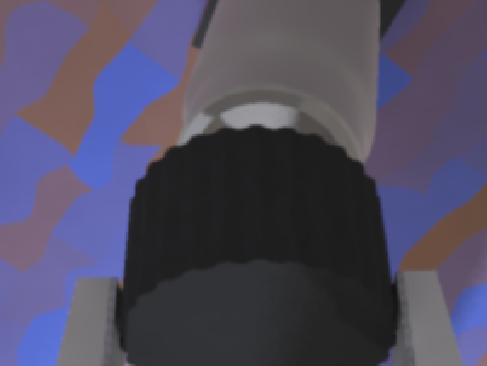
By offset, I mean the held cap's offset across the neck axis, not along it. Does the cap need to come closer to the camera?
No.
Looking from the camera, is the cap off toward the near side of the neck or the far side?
Near side
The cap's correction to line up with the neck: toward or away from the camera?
Away
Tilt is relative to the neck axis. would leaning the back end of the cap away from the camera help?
no
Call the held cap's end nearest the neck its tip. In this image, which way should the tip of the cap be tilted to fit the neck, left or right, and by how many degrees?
Right, 10 degrees
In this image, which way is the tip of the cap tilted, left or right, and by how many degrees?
Left, 10 degrees
